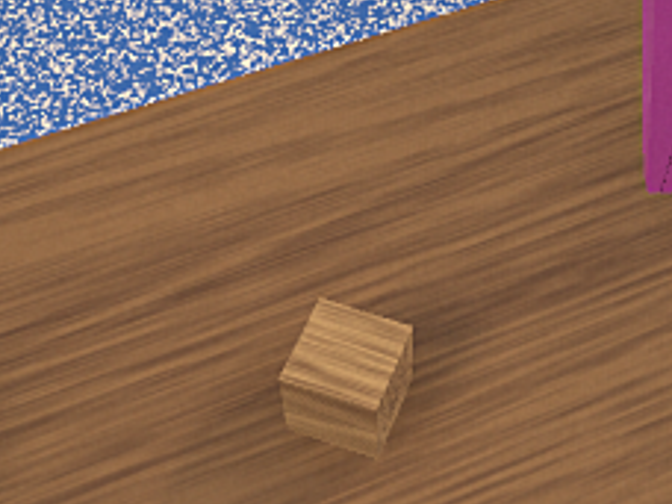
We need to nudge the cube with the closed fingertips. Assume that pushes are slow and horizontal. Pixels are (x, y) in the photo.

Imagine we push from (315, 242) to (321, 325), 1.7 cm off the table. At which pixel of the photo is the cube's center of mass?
(348, 378)

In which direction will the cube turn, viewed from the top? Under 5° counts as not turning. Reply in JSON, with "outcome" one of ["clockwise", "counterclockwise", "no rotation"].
{"outcome": "counterclockwise"}
